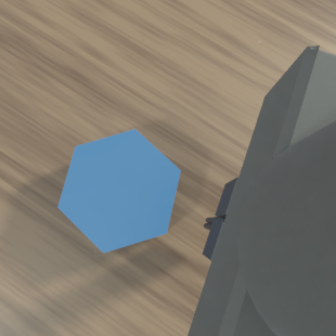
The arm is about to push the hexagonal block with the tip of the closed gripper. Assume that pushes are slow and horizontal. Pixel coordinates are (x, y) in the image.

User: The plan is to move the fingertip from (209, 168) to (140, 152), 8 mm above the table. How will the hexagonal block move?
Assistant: It slides, and turns counterclockwise by about 20° (seen from above).
